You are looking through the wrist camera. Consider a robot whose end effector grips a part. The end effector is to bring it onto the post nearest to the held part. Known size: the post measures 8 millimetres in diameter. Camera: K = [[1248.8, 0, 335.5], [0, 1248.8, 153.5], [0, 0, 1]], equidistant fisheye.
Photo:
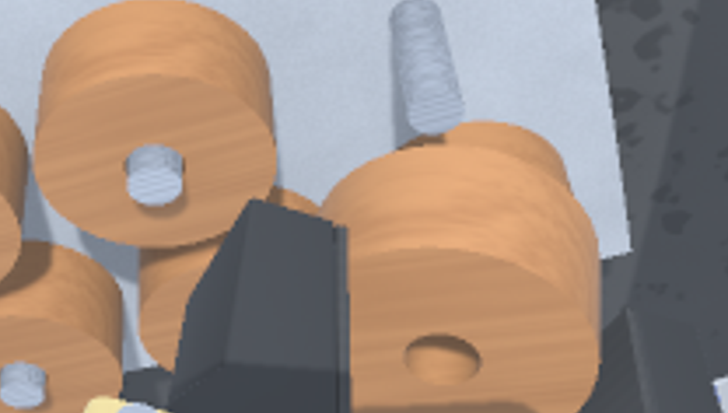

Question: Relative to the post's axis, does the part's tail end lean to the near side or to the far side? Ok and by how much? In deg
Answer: 8° to the near side
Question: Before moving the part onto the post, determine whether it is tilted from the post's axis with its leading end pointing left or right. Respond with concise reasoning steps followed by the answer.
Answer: Leading end at [455, 255]
10 mm back along its center line: [447, 314]
If it were straight, that would be at [467, 319]
The difference has a component of 18.4 px left
At about 8.4 px/mm, that's 18.4 / 8.4 = 2.2 mm
Its tail end leans asin(2.2 / 10) = 13° that way, so its leading end points right
So: right
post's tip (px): [436, 113]
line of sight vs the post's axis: 44°
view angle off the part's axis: 45°
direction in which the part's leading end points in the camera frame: [0.15, -0.64, 0.76]
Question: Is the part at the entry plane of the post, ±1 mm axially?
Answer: no
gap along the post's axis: 26.2 mm
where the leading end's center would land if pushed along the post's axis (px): [425, 111]
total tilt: 15°
